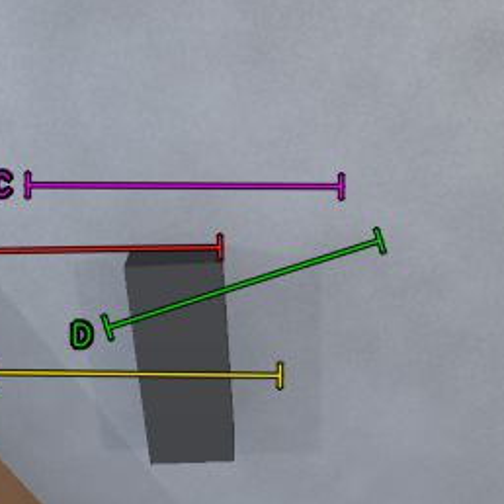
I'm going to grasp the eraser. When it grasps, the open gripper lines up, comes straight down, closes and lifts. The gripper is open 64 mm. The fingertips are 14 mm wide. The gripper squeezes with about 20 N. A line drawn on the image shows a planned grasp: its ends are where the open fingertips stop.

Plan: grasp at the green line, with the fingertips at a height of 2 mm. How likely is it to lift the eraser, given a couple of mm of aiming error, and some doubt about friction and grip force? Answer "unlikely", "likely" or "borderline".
likely
